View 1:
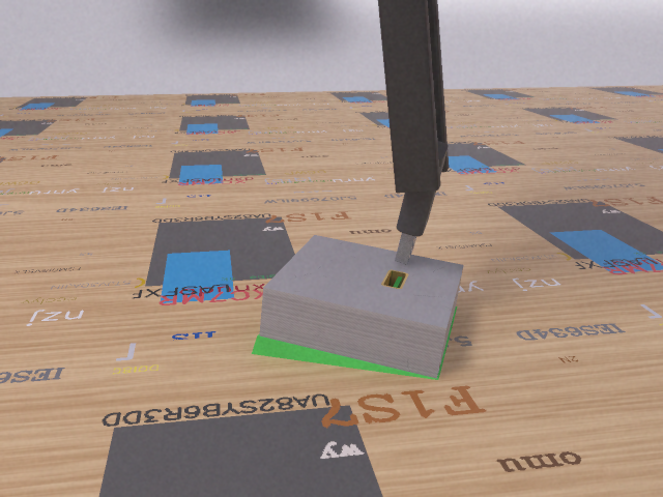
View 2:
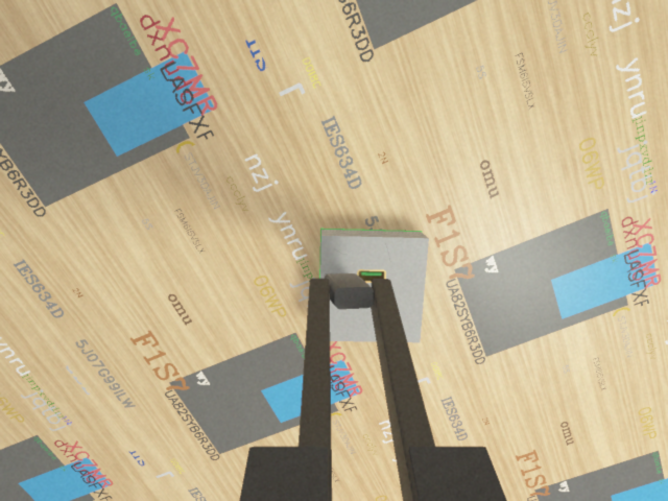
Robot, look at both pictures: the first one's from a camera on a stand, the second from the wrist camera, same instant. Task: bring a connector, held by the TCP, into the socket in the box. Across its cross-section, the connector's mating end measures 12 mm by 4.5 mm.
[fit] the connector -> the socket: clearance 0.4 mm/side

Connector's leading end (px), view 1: [404, 255]
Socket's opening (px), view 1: [395, 279]
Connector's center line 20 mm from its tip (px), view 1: [417, 203]
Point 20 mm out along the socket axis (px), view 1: [404, 220]
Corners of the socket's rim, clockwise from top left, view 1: [390, 270], [406, 273], [399, 288], [383, 284]
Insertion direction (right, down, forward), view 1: [-0.11, 0.93, 0.36]
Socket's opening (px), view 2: [371, 276]
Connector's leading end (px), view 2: [336, 277]
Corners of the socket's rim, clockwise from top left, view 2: [358, 270], [384, 271], [384, 281], [358, 281]
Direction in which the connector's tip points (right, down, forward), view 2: [-0.17, -0.13, 0.98]
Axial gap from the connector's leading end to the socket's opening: 2 mm
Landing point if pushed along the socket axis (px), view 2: [336, 276]
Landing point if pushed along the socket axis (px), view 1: [403, 260]
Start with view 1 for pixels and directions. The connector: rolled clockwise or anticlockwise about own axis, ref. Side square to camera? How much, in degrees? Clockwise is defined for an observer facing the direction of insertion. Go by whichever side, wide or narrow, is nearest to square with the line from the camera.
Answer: Clockwise, 3.5°
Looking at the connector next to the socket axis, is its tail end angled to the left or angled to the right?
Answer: Right
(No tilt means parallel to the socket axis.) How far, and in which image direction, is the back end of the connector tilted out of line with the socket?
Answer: 5.0° to the right
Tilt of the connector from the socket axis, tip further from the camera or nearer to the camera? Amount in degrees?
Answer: Further, 9.1°
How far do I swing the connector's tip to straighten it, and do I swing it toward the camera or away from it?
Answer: 9.1°, toward the camera
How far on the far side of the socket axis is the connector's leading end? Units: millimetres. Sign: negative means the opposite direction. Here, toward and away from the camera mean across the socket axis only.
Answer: 17
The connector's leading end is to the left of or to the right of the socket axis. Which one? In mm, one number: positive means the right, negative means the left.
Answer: 2
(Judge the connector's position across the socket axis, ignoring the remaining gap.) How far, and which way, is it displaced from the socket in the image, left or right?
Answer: 2 mm right
